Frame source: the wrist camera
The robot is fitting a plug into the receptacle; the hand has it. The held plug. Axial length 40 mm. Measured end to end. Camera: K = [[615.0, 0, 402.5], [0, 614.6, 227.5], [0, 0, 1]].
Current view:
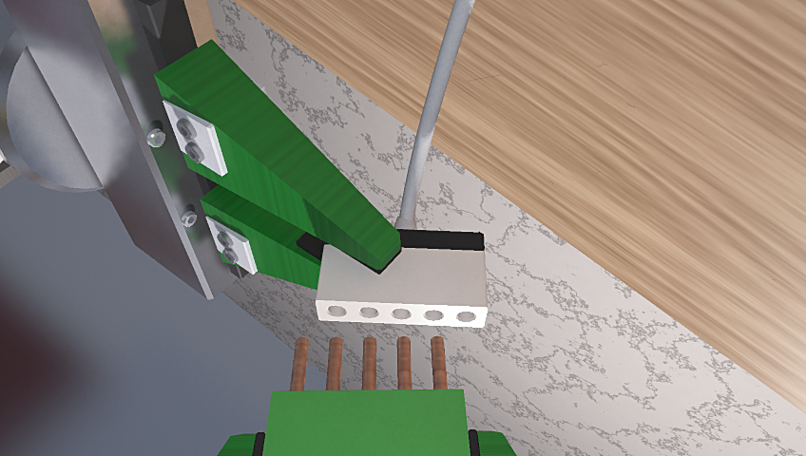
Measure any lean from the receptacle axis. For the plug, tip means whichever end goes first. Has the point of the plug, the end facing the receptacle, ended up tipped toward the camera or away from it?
Away from it

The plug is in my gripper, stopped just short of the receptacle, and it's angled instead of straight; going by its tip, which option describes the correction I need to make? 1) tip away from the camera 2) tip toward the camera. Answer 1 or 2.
2

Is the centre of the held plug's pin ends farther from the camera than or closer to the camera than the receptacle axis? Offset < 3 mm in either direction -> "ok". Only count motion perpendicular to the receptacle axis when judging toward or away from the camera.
ok

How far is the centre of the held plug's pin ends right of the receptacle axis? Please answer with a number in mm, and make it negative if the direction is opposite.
-7

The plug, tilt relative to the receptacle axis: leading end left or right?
left

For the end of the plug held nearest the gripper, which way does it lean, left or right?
right

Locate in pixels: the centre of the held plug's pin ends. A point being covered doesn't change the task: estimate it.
[370, 340]

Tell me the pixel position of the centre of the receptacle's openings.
[401, 314]

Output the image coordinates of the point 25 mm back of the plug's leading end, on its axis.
[367, 439]

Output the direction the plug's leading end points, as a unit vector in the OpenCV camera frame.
[-0.02, -0.70, 0.72]

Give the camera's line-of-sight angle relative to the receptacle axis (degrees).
59 deg

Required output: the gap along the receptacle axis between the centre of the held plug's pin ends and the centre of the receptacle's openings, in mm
8 mm

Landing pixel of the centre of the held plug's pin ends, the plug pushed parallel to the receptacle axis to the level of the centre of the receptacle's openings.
[372, 312]

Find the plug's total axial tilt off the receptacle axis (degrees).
8 deg
